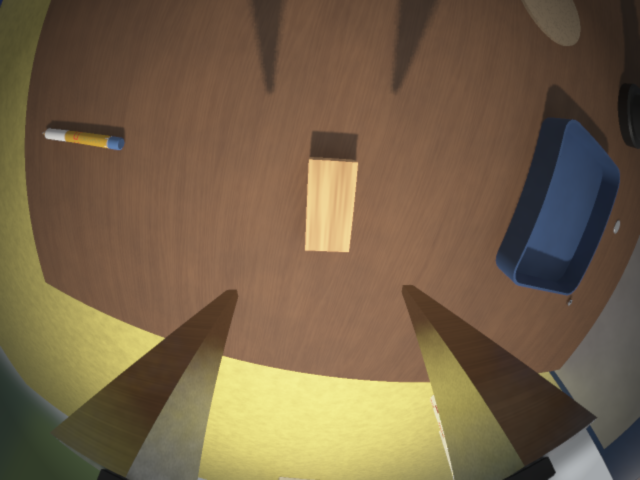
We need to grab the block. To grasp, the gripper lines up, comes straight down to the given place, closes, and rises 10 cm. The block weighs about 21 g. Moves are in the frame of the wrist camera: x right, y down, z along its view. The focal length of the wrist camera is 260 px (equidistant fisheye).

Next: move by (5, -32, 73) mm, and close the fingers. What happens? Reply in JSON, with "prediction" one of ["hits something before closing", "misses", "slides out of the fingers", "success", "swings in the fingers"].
{"prediction": "success"}

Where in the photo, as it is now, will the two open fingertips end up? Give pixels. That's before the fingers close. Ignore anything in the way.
(274, 229) and (378, 227)

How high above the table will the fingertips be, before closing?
9 mm

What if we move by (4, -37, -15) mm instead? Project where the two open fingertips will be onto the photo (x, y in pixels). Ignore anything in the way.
(233, 208) and (422, 204)

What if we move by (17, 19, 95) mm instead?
(293, 292) and (385, 289)

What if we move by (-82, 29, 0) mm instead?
(118, 329) and (232, 343)

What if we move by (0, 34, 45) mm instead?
(261, 329) and (378, 326)
